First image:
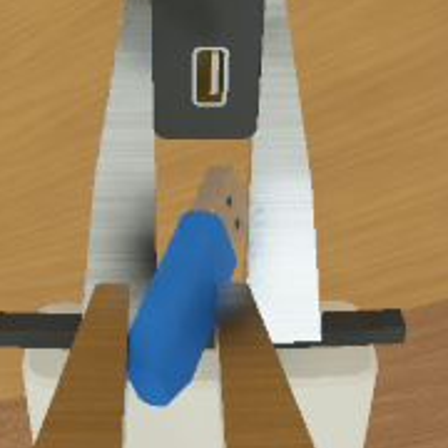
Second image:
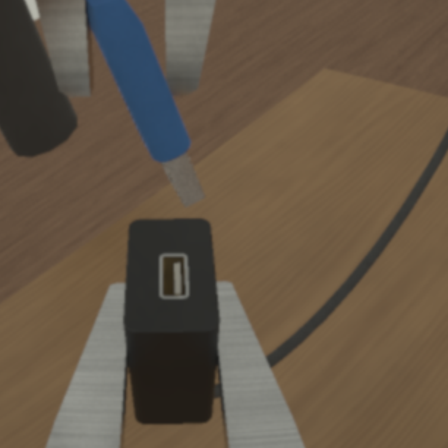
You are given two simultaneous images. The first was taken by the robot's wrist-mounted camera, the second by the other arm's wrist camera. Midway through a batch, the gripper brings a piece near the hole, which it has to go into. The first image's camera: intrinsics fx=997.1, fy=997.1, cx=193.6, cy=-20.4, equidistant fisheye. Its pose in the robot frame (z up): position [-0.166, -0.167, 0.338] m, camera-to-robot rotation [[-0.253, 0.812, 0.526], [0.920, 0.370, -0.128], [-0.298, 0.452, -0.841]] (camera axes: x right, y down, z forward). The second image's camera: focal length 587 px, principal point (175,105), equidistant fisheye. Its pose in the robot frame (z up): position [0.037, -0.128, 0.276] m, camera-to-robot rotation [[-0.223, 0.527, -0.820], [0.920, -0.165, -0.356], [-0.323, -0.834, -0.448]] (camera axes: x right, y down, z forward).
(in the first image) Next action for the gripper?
Swing the piece's tail end 19 degrees right, pivoting on its tip. Turn it 17 degrees clockwise, as seen from its tail end. Move the piece 2.4 mm left and 2.9 mm towards the camera. Then guide it straight in.
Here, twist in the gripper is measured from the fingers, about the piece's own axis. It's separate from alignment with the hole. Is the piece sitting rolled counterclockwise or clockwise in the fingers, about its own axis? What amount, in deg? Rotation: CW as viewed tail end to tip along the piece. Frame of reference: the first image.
17 degrees counterclockwise
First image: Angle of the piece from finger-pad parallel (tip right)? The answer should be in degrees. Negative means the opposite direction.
19
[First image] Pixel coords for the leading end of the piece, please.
(230,190)
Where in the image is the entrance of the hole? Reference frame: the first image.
(210,77)
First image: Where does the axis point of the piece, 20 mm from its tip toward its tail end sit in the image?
(195,274)
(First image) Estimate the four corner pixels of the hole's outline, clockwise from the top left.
(197,50), (224,50), (223,102), (196,102)
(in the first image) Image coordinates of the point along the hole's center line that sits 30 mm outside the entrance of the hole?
(215,182)
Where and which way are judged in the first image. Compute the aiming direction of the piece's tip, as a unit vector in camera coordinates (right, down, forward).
[0.30, -0.52, 0.80]
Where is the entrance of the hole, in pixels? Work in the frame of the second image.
(173,275)
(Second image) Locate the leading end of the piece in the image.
(185,186)
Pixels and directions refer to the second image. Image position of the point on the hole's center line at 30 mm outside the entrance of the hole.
(172,174)
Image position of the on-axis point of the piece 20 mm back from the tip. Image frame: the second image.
(150,106)
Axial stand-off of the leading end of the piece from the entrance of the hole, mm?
29.0 mm
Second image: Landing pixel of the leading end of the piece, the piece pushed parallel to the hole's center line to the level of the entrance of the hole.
(185,283)
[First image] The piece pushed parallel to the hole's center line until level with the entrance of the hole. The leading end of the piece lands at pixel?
(223,87)
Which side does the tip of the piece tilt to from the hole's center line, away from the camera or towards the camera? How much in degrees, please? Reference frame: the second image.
2 degrees away
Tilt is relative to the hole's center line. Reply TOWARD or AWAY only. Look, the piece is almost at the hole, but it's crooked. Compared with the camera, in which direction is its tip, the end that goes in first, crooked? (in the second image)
AWAY
